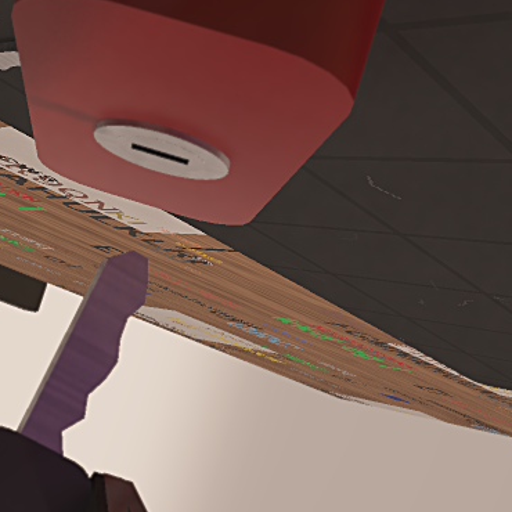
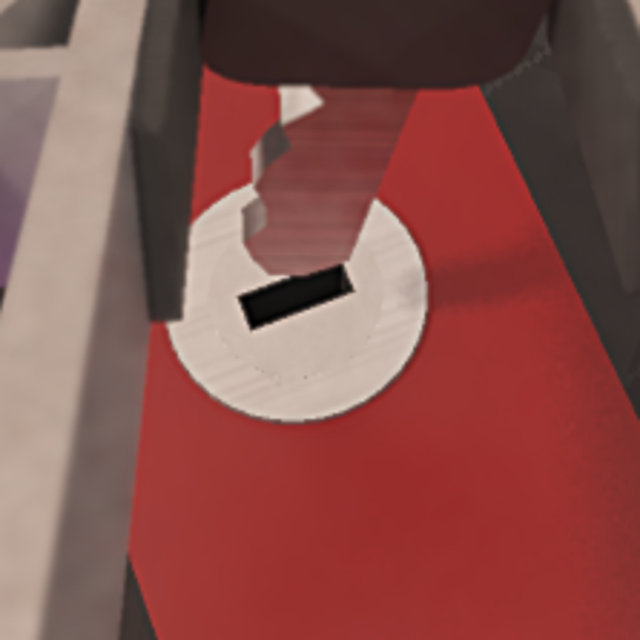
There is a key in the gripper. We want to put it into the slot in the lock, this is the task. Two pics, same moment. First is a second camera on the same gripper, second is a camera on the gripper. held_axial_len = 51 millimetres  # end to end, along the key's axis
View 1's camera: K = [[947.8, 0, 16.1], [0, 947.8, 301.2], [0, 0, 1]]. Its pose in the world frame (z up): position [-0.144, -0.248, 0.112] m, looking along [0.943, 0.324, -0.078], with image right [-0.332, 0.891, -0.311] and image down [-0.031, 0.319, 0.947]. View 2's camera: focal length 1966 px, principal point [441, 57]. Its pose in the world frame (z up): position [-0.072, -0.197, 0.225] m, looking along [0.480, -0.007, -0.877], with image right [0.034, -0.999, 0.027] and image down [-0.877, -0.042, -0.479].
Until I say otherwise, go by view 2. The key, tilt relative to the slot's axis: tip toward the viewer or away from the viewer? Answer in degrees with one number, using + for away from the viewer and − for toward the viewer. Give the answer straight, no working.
2
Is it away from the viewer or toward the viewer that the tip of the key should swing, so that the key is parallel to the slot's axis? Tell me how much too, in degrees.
2° toward
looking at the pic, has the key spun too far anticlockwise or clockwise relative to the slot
clockwise
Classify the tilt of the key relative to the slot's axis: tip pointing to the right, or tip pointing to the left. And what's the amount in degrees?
9° left
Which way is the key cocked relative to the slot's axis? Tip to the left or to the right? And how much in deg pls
9° left
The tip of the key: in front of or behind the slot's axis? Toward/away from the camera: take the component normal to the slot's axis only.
in front
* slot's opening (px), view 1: [160, 153]
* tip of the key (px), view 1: [137, 255]
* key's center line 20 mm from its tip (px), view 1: [79, 373]
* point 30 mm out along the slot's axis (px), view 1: [101, 335]
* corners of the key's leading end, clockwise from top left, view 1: [127, 251], [134, 250], [148, 258], [141, 259]
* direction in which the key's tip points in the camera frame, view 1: [0.45, -0.88, 0.13]
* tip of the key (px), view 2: [285, 258]
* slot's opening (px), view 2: [296, 294]
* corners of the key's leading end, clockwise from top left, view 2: [268, 242], [302, 242], [303, 275], [269, 275]
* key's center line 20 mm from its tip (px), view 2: [323, 145]
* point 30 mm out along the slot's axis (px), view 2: [279, 133]
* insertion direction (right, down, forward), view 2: [-0.03, 0.48, 0.88]
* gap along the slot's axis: 17.0 mm
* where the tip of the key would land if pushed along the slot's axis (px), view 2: [294, 339]
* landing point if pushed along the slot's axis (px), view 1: [171, 150]
